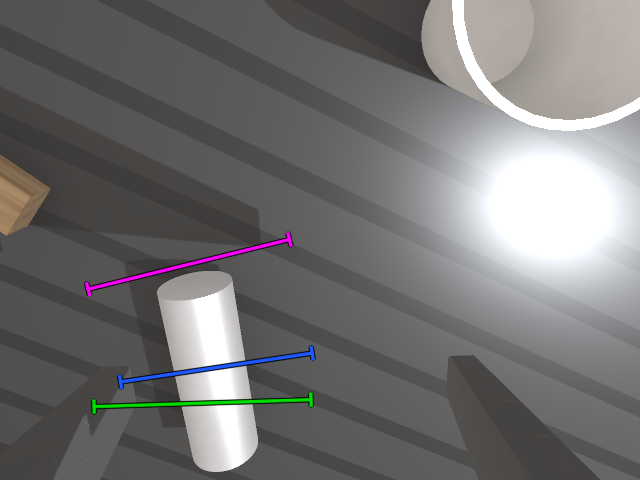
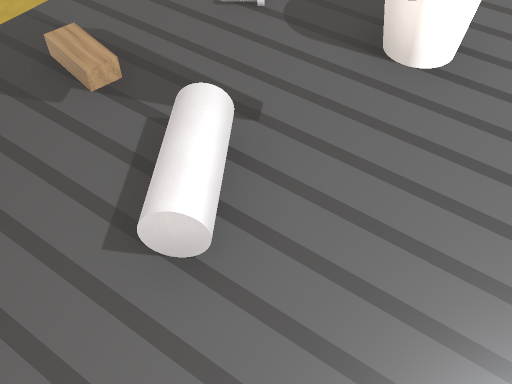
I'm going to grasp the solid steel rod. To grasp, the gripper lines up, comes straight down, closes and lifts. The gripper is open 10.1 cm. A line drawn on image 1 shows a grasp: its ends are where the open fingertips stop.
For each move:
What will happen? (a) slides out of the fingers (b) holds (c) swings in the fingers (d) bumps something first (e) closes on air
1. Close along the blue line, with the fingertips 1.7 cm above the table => b
